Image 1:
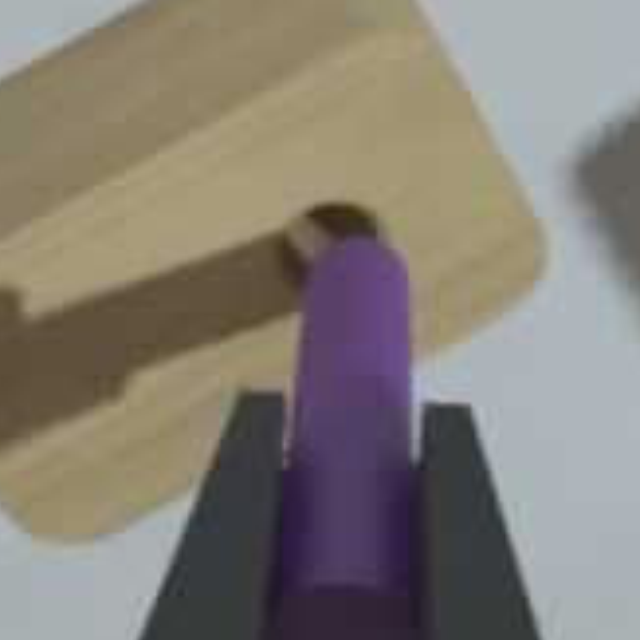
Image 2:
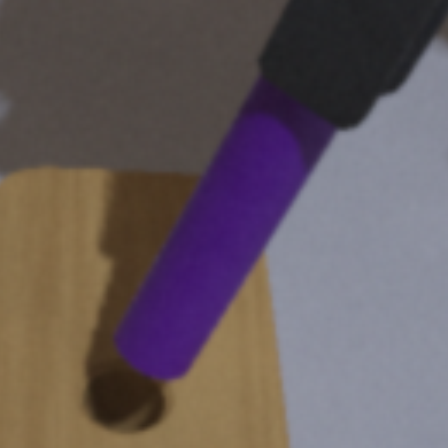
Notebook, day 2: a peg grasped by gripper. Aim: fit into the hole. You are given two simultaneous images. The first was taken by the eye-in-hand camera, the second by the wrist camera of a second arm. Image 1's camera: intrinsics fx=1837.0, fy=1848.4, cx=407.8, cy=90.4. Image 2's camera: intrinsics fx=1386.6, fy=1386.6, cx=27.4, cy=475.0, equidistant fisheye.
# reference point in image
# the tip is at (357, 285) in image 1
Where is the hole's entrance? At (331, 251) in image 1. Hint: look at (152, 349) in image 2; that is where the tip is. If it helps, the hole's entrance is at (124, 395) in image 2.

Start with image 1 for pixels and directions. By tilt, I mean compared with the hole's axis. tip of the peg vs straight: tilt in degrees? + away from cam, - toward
+19°
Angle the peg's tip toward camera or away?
toward
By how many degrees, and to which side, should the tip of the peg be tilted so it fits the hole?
9° to the left
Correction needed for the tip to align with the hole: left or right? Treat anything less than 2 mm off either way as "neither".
neither
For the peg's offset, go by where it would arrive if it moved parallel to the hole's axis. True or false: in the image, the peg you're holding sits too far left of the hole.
False
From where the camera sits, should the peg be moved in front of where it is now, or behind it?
behind
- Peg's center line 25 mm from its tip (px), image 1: (353, 373)
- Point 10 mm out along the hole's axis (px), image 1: (349, 299)
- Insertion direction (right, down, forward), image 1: [-0.25, -0.48, 0.84]
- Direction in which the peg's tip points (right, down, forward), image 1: [-0.01, -0.26, 0.97]
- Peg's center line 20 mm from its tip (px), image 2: (214, 245)
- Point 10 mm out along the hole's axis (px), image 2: (129, 349)
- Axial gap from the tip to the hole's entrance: 12.5 mm
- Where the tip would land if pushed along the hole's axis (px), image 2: (145, 406)
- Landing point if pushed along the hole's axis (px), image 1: (334, 226)
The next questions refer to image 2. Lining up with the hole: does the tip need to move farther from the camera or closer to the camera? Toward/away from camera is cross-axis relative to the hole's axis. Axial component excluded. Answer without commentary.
Farther
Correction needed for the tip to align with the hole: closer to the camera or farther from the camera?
Farther
